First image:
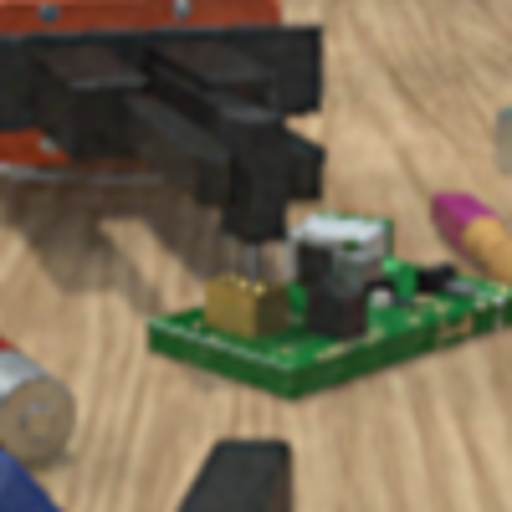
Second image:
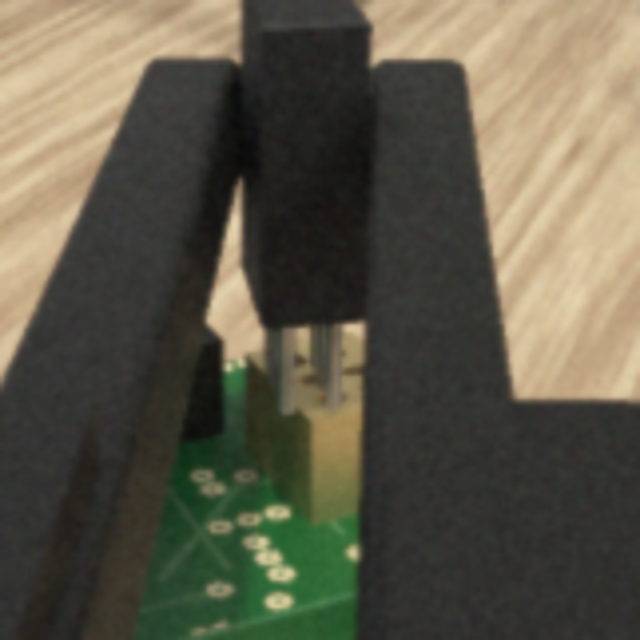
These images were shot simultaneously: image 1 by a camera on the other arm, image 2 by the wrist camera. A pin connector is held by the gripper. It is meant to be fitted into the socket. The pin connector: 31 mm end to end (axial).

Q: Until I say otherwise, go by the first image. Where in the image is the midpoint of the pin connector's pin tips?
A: [254, 276]

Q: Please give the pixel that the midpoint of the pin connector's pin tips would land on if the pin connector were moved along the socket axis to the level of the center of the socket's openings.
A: [253, 277]

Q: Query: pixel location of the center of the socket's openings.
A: [246, 282]

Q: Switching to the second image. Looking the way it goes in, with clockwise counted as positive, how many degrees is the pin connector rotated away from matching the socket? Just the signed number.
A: +15

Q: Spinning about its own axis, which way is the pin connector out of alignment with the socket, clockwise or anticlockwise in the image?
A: It's out clockwise.

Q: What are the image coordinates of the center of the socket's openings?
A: [332, 373]

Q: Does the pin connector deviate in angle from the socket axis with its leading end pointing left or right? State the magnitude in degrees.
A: 0°

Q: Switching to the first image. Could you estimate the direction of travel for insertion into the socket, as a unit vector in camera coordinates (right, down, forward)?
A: [-0.05, 0.96, 0.29]

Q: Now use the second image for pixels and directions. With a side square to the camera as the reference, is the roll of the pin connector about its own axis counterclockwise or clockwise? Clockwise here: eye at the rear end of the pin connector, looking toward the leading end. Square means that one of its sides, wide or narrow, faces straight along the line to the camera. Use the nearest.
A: Counterclockwise

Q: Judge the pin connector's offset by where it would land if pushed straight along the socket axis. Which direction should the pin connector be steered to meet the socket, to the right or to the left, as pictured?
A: It should be steered to the right.

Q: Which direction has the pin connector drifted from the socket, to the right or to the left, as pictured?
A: It has drifted to the left.

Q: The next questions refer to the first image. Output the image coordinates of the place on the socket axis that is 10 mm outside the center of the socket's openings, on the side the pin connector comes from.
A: [246, 229]

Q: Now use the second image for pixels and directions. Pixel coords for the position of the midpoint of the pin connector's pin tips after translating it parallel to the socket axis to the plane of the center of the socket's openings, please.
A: [302, 389]

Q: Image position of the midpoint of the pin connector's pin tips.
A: [302, 387]

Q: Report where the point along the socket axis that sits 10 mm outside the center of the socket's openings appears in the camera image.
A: [333, 253]

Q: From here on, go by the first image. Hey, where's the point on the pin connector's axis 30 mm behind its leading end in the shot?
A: [255, 116]

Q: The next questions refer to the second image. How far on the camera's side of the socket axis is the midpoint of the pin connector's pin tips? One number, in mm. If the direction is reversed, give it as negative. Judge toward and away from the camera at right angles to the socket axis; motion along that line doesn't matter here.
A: 2.6

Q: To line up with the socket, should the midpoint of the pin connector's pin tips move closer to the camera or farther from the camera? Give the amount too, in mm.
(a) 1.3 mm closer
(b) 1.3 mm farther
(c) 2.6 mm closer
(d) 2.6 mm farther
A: d

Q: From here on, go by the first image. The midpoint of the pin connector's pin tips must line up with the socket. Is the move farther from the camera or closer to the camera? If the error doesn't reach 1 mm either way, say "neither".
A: Closer

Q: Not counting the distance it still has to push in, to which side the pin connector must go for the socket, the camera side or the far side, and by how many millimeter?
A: To the camera side, 3.2 mm.

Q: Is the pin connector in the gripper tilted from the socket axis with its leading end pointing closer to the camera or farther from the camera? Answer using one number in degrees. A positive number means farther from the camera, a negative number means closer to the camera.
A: 0
